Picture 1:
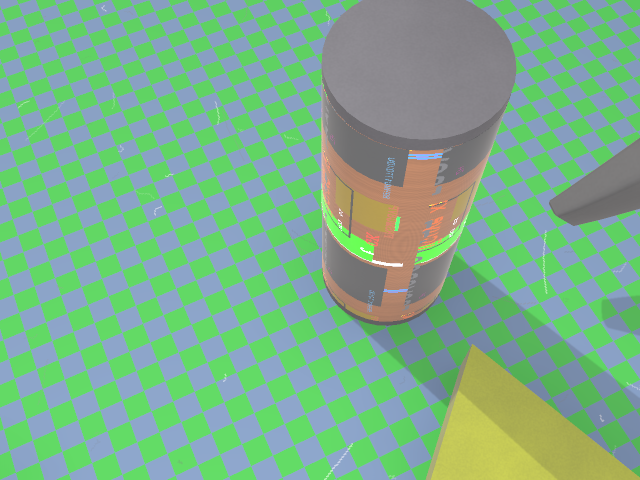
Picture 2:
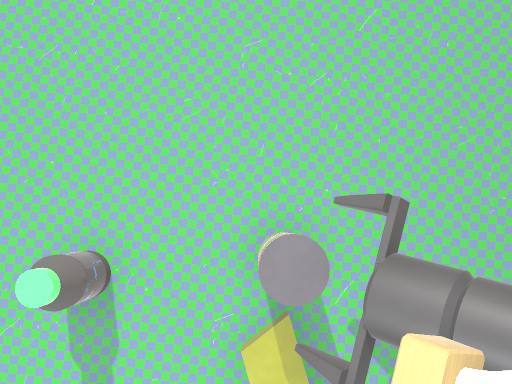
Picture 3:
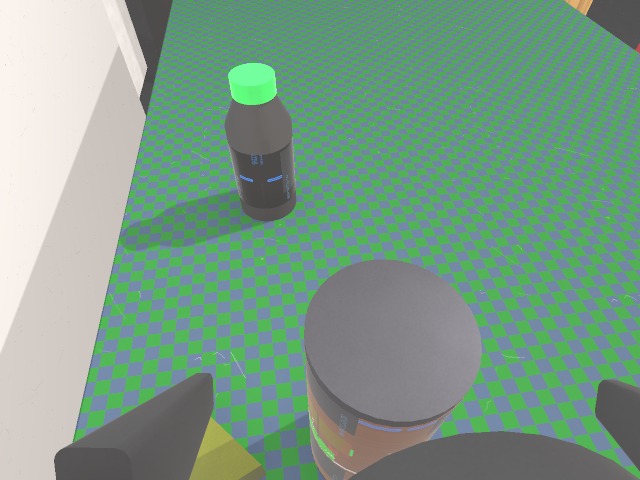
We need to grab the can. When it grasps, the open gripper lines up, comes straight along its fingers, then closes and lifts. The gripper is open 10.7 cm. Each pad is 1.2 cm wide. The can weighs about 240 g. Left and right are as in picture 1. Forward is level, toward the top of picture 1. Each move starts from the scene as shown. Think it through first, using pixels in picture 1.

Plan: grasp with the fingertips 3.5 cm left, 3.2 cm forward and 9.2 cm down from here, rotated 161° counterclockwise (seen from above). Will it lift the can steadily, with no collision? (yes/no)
Open fingertips: (338, 258) and (346, 43)
Their height above the table: 3.8 cm
Way in: a finger hits the can at (334, 249).
Answer: no

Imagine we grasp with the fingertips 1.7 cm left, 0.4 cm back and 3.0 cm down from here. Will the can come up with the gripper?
Open fingertips: (356, 3) and (468, 273)
Their height above the table: 10.1 cm
Way in: clear.
The fingers overlap it by 3.8 cm from their tips.
Width at the pads: 5.2 cm
Once gripped, the pads press on it head-on.
Weight: about 240 g
Center of mass: (396, 187)
The pads can hold that.
Answer: Yes.
